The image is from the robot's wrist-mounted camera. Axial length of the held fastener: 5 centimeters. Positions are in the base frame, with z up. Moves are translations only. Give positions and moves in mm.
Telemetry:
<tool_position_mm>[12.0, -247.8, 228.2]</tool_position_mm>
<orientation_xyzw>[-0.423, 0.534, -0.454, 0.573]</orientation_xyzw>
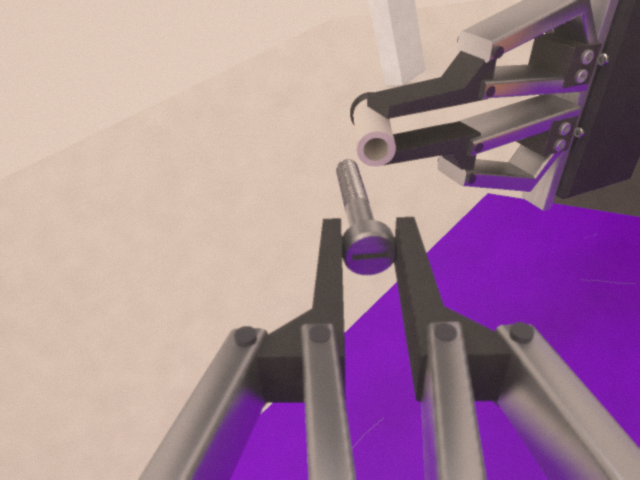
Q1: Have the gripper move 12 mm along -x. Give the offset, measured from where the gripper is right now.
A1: [-12.0, 0.0, 0.0]
